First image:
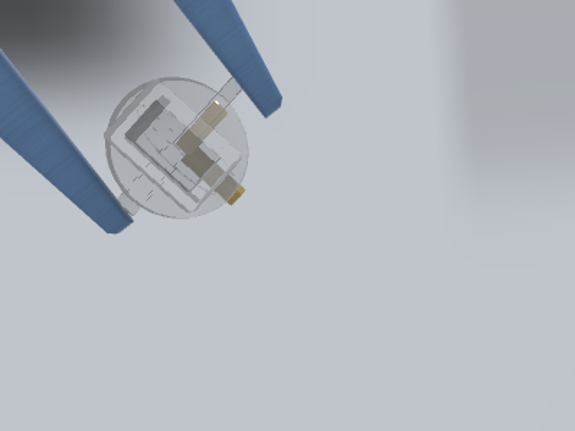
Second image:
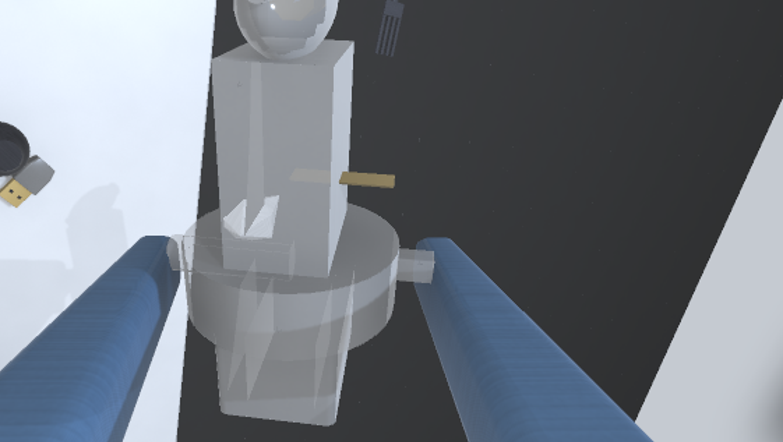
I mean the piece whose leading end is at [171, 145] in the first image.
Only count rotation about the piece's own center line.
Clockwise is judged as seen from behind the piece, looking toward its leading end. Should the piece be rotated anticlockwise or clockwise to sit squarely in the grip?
Anticlockwise
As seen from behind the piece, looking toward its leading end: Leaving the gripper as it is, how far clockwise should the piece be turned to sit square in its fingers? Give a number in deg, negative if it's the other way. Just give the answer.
-10
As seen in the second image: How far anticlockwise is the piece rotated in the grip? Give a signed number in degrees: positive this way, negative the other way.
-10
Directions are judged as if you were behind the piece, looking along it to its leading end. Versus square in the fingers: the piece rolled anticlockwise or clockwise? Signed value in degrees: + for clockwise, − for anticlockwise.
10
